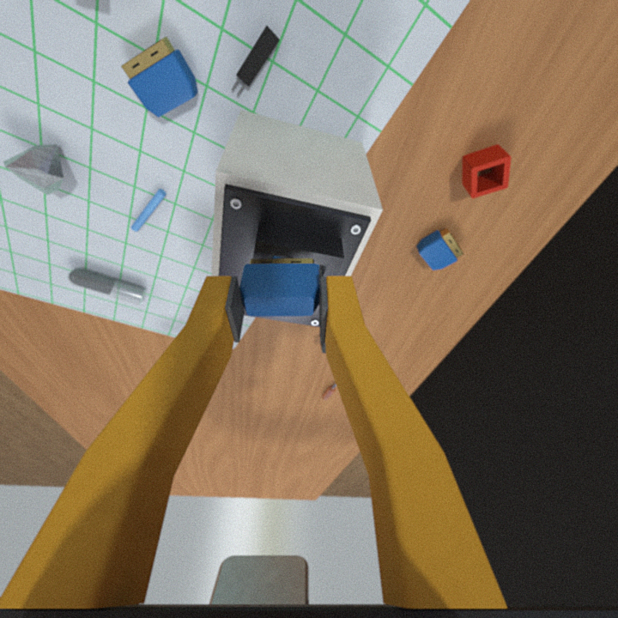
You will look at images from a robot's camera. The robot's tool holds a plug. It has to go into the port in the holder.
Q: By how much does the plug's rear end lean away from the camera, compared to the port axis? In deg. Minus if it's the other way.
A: -5
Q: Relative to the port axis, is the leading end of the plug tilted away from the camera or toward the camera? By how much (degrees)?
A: Away, 5°
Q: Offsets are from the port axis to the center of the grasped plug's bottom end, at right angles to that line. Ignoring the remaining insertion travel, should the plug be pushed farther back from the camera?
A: Yes.
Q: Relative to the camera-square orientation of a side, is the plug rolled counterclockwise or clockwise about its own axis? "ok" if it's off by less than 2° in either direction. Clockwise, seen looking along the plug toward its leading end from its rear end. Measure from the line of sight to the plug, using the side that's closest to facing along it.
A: Counterclockwise
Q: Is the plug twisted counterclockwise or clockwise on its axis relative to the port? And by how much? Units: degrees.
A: Counterclockwise, 14°
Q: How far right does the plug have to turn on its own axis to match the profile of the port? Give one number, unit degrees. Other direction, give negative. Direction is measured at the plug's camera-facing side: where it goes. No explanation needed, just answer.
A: 14
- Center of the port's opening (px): x=295, y=266
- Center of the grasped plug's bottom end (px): x=282, y=265
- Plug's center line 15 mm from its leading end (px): x=280, y=288
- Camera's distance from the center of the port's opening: 14.3 cm
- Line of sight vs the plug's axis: 37°
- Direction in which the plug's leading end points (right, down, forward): [-0.01, -0.68, 0.73]
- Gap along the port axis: 5.5 mm
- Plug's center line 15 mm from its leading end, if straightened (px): x=280, y=291
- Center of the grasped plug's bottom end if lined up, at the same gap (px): x=295, y=275
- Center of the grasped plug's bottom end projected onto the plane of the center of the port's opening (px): x=283, y=257
